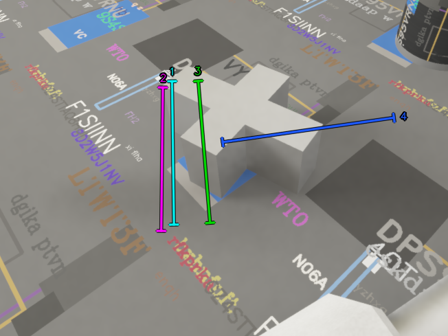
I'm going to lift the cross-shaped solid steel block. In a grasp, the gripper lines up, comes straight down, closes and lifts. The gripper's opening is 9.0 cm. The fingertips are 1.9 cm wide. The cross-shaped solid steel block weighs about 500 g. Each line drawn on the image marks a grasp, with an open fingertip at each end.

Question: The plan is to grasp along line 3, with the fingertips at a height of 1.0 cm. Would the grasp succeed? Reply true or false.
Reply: true
